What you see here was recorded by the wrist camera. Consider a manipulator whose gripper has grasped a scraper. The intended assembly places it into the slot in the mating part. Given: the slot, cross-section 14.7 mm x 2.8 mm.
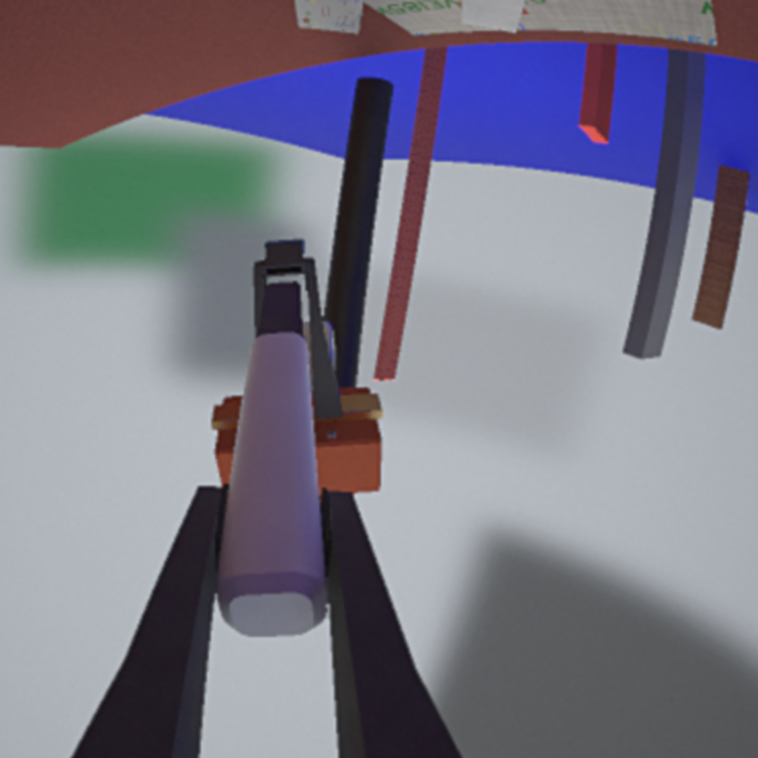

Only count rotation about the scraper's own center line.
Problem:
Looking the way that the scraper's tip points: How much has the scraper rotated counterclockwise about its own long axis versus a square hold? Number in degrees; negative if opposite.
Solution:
7.5
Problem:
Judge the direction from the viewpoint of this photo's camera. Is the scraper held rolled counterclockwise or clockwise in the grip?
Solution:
counterclockwise
